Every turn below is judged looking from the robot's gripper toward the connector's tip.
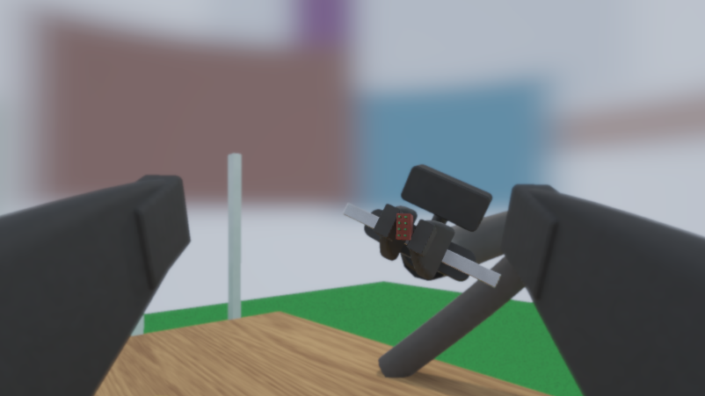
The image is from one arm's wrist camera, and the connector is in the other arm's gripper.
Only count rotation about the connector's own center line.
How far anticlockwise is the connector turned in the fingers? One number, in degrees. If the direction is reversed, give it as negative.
-23.3
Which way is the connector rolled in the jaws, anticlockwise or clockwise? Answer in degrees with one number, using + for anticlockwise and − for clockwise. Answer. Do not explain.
-23.3
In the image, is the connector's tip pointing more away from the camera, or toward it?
Toward
